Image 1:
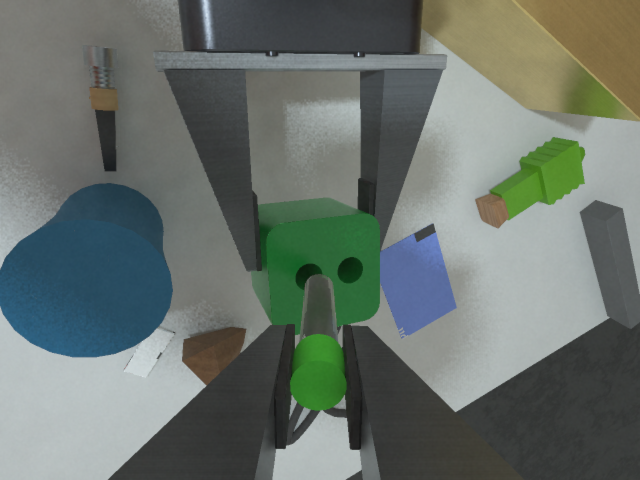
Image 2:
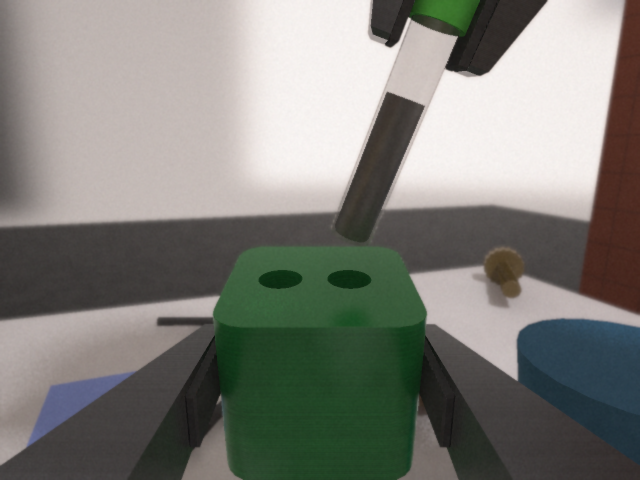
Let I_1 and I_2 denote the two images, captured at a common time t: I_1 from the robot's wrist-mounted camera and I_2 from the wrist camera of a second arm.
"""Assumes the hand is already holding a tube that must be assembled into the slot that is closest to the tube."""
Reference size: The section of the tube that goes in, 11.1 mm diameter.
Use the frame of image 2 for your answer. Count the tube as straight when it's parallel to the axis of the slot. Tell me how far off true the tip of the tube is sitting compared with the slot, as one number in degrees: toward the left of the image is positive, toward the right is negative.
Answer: 20°
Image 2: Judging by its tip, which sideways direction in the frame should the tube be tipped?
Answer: Right
